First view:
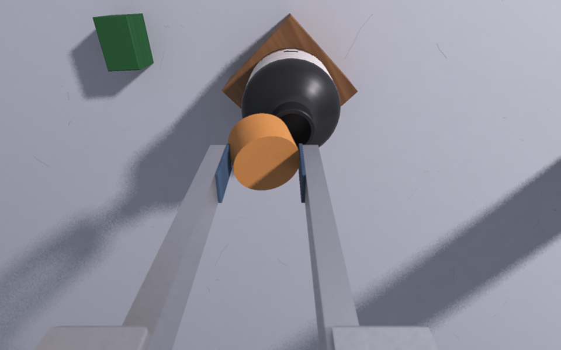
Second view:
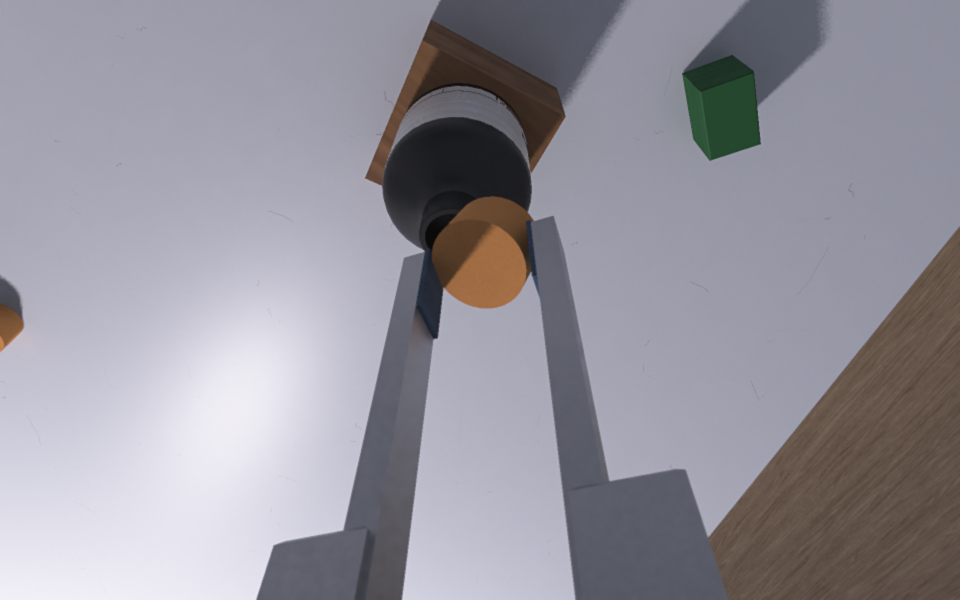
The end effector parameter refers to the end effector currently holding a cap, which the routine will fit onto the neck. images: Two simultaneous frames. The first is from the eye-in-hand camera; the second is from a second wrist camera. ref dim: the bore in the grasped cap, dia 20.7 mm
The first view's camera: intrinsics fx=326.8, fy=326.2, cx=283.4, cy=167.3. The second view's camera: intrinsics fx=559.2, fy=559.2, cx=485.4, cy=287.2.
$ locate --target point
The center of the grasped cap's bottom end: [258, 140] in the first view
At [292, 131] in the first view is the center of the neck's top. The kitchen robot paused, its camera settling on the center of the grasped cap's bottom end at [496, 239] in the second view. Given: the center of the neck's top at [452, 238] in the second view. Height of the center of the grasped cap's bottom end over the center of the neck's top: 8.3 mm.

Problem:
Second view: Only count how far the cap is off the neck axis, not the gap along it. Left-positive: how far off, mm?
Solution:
-12.5 mm

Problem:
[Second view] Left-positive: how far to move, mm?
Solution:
12.5 mm
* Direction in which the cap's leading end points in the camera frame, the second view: [0.31, -0.48, 0.82]
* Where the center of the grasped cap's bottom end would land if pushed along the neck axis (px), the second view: [496, 224]
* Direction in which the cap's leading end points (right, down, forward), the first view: [-0.25, -0.62, 0.75]

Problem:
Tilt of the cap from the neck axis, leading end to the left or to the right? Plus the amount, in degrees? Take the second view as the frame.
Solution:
Right, 18°

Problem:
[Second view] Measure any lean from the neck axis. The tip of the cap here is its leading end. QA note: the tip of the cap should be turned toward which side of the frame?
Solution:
Left
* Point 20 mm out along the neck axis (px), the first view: [293, 151]
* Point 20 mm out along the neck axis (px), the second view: [448, 277]

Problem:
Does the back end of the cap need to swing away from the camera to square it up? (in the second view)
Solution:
Yes

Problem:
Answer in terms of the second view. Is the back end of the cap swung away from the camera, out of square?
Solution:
No
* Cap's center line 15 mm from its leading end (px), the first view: [266, 163]
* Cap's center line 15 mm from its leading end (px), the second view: [479, 263]
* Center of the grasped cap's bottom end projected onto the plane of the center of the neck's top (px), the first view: [260, 132]

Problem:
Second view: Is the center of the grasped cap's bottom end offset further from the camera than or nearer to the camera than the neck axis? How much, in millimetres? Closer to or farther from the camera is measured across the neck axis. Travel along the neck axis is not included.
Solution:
Nearer, 5.4 mm

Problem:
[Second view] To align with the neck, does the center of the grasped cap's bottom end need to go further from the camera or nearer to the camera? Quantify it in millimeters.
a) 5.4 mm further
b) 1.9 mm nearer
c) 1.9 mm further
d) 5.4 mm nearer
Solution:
a
